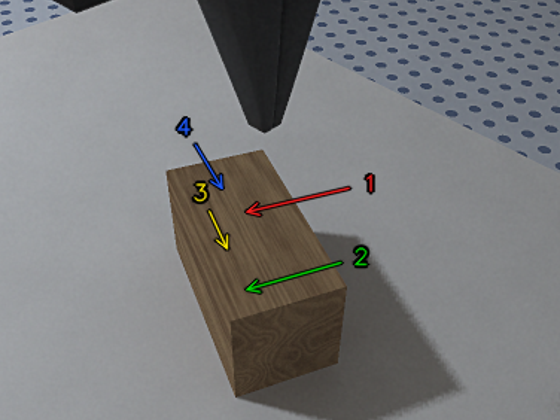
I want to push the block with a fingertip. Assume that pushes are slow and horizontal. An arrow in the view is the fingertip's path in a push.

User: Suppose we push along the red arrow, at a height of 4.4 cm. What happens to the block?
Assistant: It slides, and turns counterclockwise by about 25° (seen from above).
